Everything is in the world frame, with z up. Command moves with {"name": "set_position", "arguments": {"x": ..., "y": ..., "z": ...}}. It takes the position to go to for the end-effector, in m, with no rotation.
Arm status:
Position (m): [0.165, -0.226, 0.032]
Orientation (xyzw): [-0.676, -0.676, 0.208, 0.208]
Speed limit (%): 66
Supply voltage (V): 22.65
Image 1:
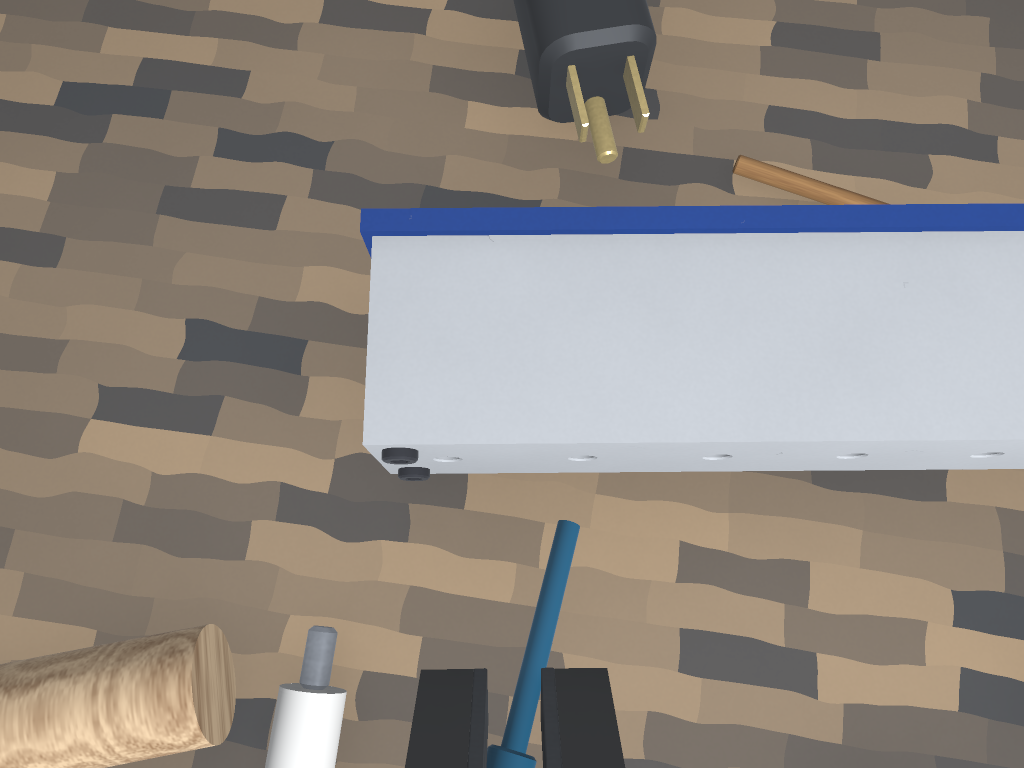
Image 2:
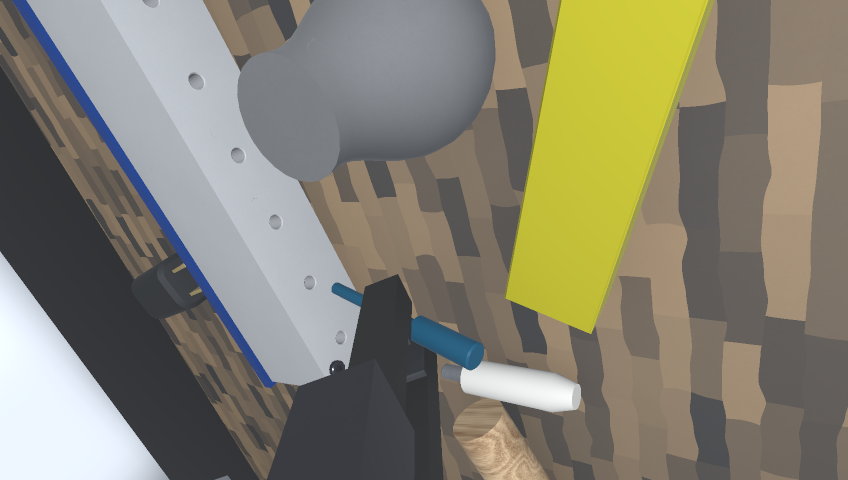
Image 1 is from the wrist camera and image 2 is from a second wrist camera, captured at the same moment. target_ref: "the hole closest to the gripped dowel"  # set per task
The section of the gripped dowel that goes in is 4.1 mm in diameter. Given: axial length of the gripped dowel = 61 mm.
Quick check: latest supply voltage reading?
22.65 V
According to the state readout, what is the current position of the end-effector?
[0.165, -0.226, 0.032]
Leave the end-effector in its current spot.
{"name": "set_position", "arguments": {"x": 0.165, "y": -0.226, "z": 0.032}}
